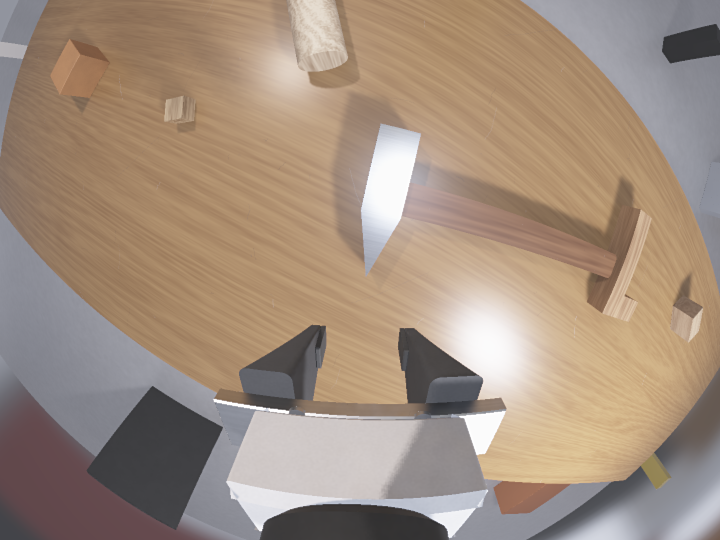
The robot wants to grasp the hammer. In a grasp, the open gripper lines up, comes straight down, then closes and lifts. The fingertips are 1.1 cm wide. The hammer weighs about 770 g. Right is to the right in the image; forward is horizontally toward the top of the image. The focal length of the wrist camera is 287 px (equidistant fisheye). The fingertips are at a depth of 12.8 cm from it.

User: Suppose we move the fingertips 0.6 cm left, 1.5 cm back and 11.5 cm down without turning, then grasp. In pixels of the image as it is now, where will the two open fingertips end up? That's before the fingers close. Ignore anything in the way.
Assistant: [338, 277] and [377, 278]

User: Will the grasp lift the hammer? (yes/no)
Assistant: no
